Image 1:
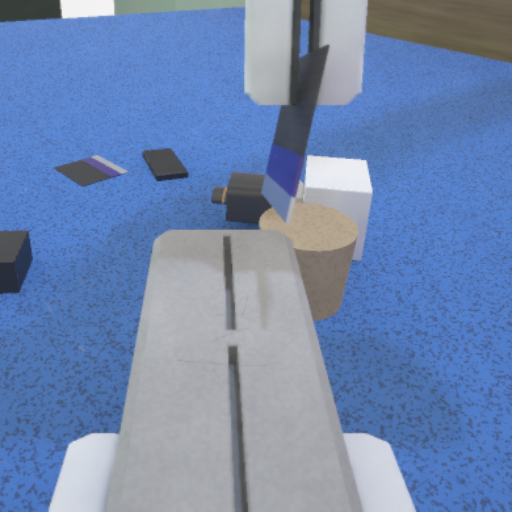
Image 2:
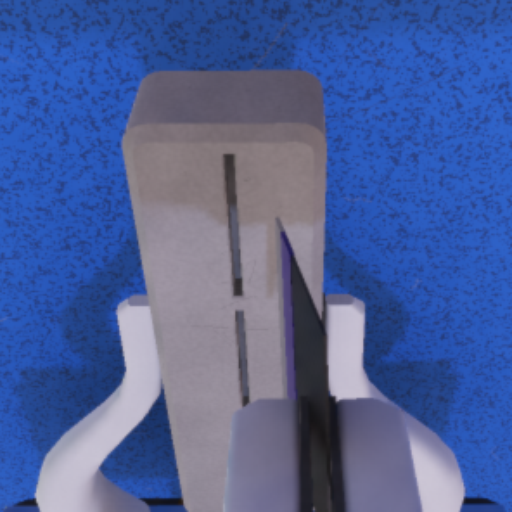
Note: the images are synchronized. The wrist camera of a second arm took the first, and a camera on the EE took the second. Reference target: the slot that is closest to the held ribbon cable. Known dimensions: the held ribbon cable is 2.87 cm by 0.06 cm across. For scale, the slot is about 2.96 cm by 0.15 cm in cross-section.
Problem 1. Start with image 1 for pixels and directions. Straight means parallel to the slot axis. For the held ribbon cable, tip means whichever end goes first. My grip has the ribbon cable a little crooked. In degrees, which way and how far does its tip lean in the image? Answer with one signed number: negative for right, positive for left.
10°
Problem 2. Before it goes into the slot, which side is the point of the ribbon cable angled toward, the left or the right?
It's angled toward the left.
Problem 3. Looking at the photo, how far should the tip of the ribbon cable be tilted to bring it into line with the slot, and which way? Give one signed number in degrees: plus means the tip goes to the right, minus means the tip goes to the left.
10°
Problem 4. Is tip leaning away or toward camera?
toward
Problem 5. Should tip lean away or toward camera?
away
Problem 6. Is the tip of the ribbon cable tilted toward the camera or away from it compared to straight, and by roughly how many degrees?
Toward the camera, 18°
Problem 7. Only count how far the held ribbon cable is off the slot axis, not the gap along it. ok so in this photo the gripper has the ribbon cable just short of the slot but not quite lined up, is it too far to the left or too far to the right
too far to the right
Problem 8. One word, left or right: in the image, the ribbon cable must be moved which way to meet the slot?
left
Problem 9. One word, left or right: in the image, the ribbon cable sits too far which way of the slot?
right
